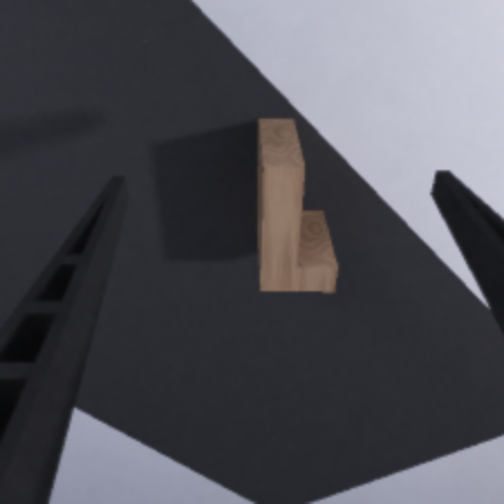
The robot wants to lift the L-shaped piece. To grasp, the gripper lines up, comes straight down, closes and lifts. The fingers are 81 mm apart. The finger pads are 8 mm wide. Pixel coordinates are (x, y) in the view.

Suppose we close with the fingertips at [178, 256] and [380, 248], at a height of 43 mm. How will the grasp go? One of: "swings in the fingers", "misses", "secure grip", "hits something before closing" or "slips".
misses
